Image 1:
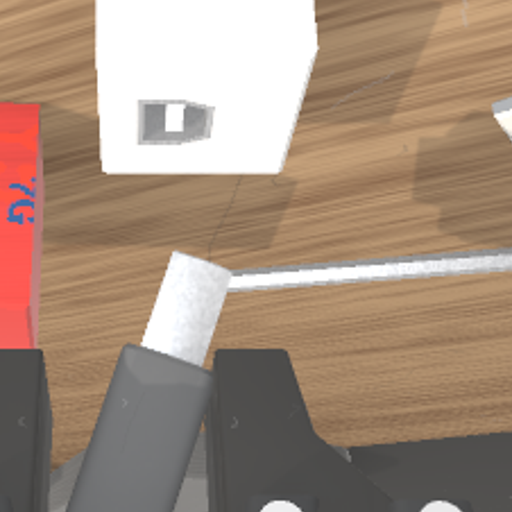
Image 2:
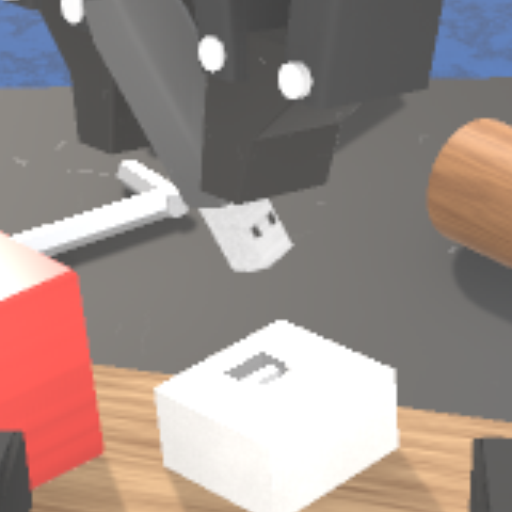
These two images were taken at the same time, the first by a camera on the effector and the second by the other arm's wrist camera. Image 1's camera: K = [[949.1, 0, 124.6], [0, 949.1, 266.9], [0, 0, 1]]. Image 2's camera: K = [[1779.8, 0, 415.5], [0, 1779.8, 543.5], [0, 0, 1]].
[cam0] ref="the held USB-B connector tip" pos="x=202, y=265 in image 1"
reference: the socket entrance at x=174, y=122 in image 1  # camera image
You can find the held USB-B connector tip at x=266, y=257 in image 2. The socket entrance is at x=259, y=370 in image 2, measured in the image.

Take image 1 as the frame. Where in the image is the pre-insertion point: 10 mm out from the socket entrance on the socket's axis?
x=176, y=191

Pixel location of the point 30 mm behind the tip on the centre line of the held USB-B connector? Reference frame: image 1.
x=120, y=510

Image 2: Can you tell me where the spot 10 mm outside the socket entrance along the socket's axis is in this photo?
x=254, y=314

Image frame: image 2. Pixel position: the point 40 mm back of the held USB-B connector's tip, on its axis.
x=135, y=16

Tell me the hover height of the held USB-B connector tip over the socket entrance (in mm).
20.6 mm

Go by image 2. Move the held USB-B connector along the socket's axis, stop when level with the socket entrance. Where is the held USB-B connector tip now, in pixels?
x=276, y=374

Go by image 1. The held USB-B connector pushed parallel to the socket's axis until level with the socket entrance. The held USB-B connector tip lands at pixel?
x=197, y=119

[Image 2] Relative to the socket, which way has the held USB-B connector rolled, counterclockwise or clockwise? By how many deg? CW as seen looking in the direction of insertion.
0°

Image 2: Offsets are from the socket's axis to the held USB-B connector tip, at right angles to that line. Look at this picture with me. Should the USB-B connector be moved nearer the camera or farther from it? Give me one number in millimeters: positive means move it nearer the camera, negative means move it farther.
-1.7 mm

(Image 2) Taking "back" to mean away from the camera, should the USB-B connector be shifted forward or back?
back

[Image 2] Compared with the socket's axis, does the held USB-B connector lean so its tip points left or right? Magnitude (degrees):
right, 23°

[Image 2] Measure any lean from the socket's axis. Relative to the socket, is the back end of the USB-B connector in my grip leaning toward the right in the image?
No

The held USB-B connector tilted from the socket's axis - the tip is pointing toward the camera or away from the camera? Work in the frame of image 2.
toward

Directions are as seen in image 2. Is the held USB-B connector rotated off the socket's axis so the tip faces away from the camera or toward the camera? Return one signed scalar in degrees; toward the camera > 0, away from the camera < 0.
5

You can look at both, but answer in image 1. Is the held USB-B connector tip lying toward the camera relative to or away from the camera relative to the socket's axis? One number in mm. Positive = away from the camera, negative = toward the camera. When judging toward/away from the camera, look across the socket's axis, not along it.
-0.6

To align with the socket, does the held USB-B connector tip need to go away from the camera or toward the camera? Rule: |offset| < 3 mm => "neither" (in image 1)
neither
